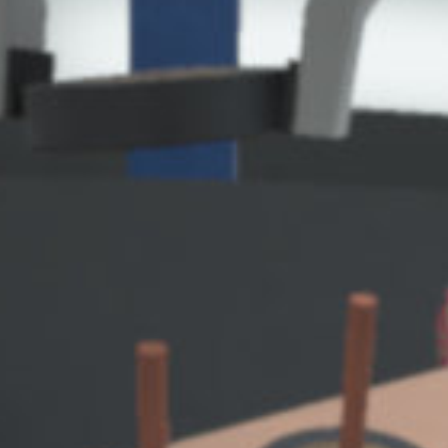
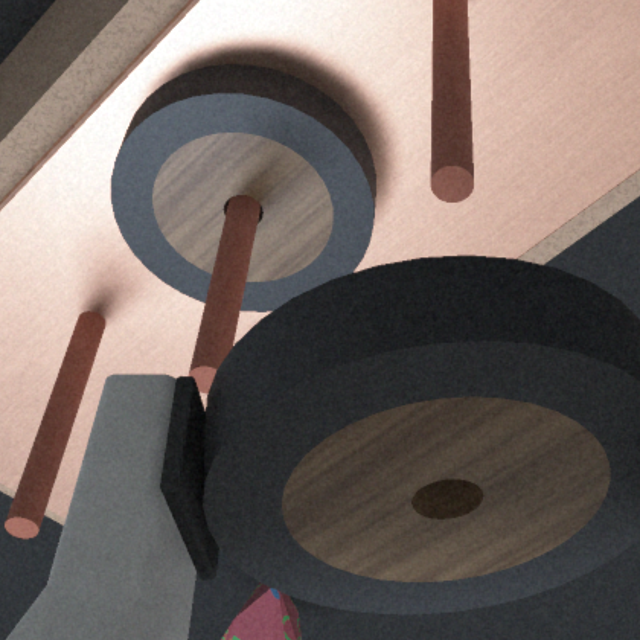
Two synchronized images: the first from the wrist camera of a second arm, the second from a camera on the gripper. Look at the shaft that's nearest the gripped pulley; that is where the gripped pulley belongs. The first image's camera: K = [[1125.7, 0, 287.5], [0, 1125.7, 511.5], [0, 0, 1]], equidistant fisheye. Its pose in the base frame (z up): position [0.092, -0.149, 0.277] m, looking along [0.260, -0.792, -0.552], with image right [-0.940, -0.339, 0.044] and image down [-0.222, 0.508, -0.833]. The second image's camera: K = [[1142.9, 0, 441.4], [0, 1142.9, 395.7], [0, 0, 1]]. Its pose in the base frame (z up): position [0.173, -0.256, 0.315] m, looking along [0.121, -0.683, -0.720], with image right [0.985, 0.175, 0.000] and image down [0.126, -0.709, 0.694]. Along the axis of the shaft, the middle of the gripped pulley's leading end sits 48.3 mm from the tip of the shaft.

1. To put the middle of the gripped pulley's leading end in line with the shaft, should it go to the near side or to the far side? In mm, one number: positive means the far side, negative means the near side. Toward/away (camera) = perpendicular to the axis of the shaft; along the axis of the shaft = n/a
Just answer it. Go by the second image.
0.0

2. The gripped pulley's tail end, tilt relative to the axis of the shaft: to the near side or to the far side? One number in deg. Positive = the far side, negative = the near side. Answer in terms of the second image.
7.8

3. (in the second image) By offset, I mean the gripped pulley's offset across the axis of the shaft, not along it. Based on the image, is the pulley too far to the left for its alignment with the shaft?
Yes

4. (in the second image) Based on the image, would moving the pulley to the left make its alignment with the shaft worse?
Yes

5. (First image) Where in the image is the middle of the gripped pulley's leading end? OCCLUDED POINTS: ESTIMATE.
(160, 134)

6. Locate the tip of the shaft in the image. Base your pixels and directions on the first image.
(151, 348)

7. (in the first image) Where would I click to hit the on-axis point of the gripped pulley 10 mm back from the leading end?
(157, 85)

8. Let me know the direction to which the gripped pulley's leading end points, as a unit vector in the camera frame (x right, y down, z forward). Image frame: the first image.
[0.04, 0.91, 0.42]

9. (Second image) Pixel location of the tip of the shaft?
(452, 184)

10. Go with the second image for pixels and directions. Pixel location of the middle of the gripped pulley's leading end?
(436, 413)

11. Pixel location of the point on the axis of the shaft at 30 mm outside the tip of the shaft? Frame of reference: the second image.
(453, 314)

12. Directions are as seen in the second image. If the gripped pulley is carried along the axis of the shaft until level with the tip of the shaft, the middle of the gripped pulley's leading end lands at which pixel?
(437, 184)

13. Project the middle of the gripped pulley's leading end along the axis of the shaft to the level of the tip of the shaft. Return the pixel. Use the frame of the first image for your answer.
(161, 349)
